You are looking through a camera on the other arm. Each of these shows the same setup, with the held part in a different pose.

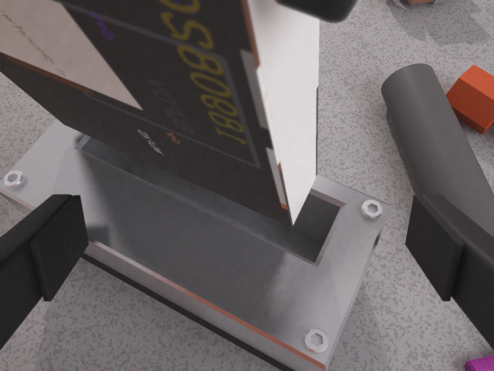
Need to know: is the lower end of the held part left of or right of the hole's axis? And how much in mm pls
left, 4.9 mm

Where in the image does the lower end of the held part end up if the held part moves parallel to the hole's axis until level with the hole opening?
(185, 160)

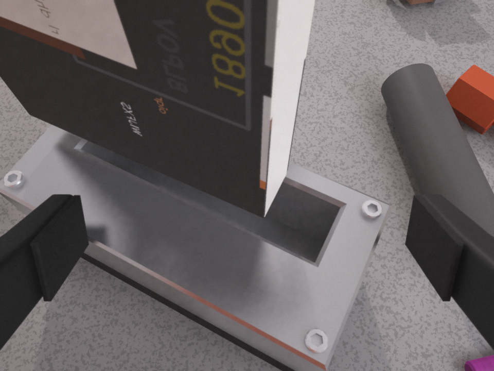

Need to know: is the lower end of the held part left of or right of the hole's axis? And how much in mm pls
left, 12.5 mm

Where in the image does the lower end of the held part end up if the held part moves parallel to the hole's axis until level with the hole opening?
(159, 156)

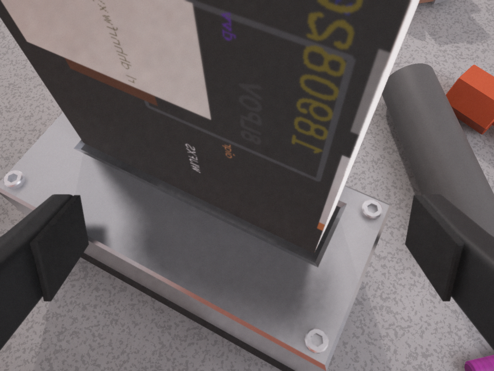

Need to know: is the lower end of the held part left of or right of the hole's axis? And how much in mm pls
right, 0.1 mm

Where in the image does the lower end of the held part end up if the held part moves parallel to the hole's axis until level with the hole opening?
(204, 174)

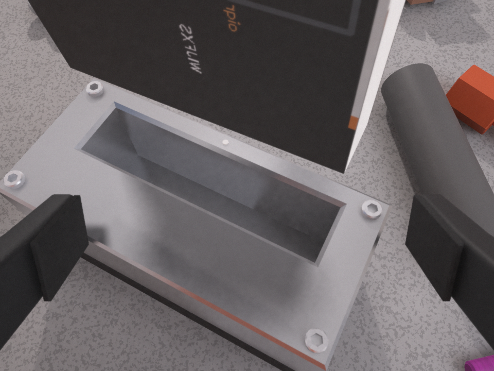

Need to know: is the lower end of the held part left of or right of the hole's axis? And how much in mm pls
right, 6.1 mm

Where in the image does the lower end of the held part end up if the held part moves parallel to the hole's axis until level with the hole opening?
(217, 149)

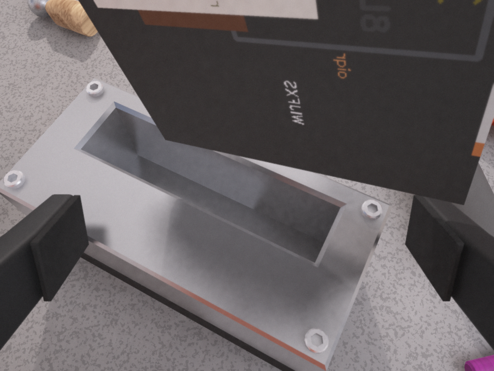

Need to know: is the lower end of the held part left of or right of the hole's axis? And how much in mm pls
right, 30.5 mm

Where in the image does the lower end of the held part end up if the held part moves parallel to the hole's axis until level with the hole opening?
(296, 179)

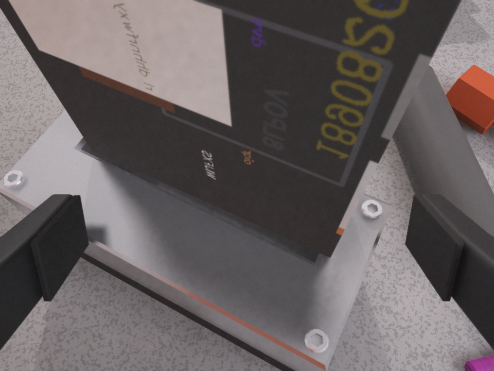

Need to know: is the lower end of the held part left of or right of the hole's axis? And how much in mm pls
right, 3.5 mm

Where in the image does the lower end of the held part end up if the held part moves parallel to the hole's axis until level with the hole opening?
(216, 180)

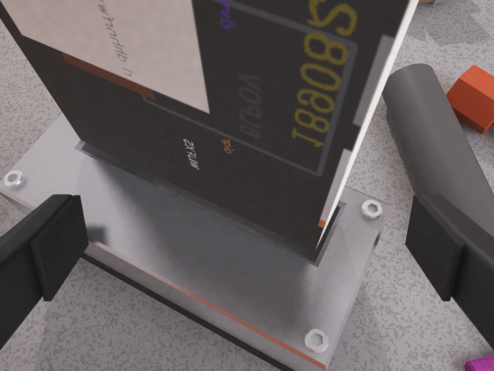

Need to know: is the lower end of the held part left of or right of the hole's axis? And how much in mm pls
0.0 mm

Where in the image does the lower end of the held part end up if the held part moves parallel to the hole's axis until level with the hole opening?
(204, 174)
